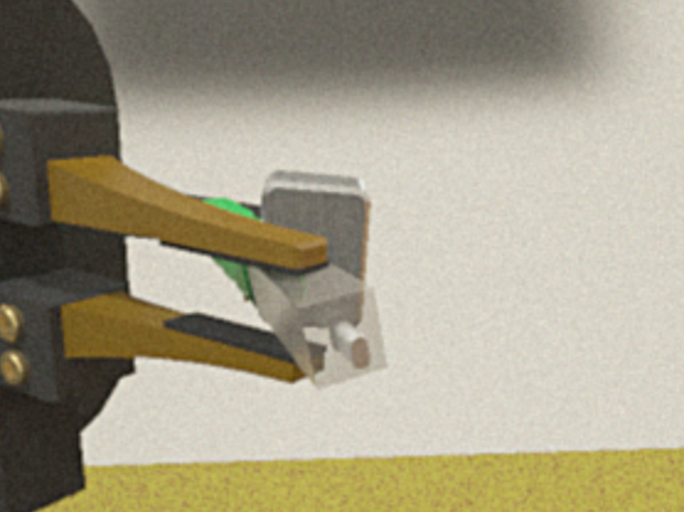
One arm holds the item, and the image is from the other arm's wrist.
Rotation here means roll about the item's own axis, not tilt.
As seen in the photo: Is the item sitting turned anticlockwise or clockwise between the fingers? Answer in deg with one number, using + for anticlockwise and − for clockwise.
13

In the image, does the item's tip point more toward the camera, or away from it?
Toward

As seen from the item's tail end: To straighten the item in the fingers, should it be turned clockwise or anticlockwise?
Anticlockwise

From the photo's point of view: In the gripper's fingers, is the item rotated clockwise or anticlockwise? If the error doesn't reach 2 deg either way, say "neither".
Anticlockwise

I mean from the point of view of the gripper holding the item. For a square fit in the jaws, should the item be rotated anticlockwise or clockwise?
Anticlockwise
